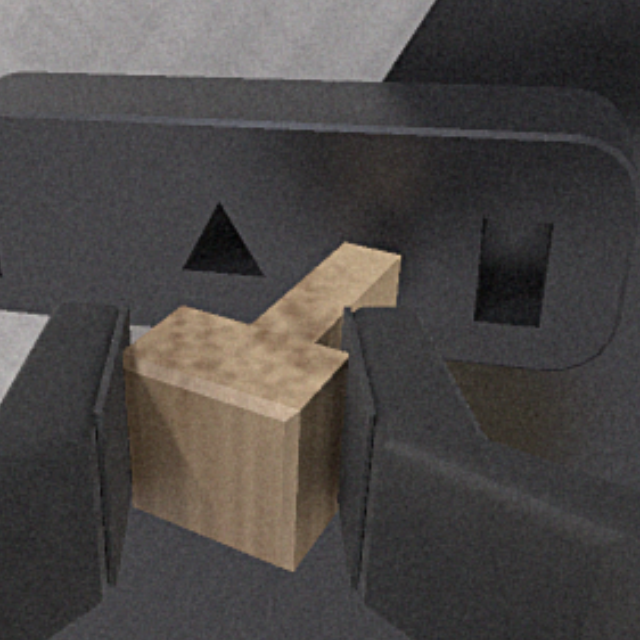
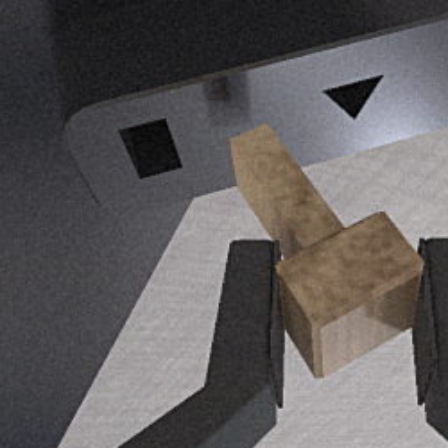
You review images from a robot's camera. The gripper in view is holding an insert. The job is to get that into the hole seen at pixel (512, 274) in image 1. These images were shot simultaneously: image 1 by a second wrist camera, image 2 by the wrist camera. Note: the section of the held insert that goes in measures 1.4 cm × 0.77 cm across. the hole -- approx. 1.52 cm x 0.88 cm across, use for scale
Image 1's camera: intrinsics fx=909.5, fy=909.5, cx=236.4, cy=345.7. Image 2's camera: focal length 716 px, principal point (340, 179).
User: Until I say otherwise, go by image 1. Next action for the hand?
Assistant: Tilt the insert's tail end 12.8° to the right and 2.8° nearer to the camera, pivoting on its tip. Twist it 2.9° anticlockwise, as seen from its tail end. Move the insert 17 mm to the right and 4 mm nearer to the camera. Then push it straight in.

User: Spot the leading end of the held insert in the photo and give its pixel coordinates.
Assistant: (368, 297)

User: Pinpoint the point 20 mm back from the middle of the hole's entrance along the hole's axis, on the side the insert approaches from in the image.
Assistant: (504, 345)

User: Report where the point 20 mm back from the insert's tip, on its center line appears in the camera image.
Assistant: (299, 368)

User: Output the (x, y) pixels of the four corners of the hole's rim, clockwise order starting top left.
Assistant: (483, 218), (553, 223), (539, 327), (473, 321)

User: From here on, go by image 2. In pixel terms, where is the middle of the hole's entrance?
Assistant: (152, 149)

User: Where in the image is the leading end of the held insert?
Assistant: (252, 156)

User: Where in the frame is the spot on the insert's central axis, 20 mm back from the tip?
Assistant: (304, 232)

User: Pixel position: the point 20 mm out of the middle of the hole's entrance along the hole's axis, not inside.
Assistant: (170, 233)

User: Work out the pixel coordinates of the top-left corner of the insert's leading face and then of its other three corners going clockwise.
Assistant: (228, 139), (267, 123), (273, 172), (237, 188)

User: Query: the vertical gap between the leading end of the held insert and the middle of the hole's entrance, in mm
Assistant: 9 mm

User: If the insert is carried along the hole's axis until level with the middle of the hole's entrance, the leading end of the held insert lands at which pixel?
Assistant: (240, 122)

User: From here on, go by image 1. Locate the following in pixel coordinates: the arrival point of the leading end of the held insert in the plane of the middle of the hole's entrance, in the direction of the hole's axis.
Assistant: (379, 269)

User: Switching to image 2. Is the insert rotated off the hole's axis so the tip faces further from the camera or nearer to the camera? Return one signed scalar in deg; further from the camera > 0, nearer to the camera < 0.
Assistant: 1.0
